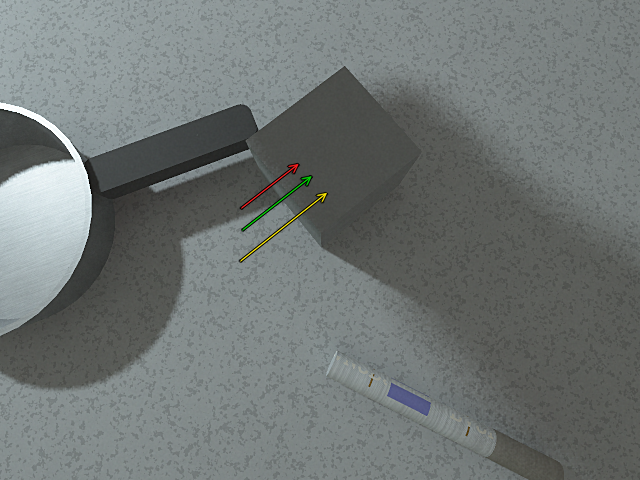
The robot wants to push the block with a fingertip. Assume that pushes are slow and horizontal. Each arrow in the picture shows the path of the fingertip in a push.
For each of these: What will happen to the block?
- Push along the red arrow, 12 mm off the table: It slides, and turns clockwise by about 25° (seen from above).
